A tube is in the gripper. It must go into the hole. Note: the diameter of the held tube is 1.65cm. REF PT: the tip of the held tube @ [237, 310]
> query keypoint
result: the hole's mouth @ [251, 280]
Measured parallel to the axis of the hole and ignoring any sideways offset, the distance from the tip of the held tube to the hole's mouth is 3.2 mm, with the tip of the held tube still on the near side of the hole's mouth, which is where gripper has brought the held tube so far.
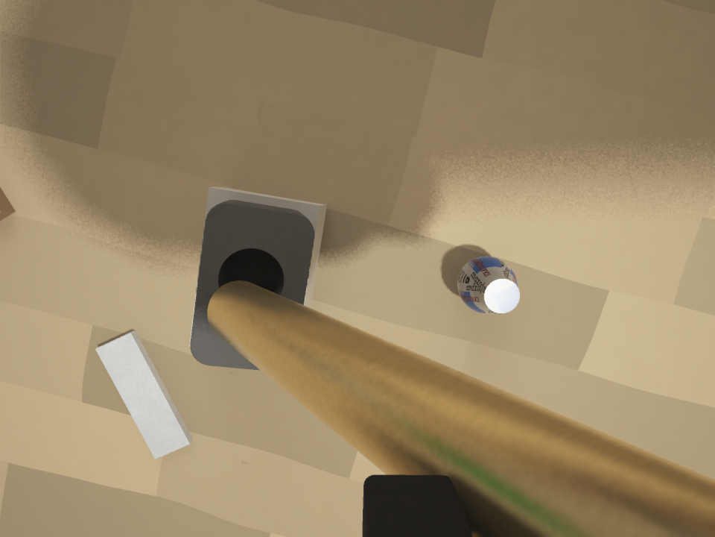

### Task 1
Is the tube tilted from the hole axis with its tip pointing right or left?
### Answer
left
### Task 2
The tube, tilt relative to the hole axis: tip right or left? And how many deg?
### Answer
left, 21.7°
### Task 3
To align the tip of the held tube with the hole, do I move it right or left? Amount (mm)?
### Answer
right, 3.8 mm
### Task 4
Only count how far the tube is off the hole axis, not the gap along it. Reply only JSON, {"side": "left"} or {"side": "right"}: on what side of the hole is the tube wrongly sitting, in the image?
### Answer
{"side": "left"}
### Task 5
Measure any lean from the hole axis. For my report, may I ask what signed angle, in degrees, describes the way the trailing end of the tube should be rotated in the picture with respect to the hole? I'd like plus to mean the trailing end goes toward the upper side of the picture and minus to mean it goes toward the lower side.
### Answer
-1.6°
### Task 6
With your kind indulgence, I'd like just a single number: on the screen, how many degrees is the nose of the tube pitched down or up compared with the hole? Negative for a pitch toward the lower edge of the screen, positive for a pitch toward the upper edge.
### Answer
-1.6°
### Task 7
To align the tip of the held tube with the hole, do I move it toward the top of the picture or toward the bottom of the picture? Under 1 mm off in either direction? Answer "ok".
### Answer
up
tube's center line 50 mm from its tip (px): [325, 363]
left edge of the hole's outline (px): [218, 281]
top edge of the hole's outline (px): [250, 248]
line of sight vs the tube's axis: 21.9°
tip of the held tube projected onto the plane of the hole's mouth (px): [238, 307]
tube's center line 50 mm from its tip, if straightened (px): [220, 386]
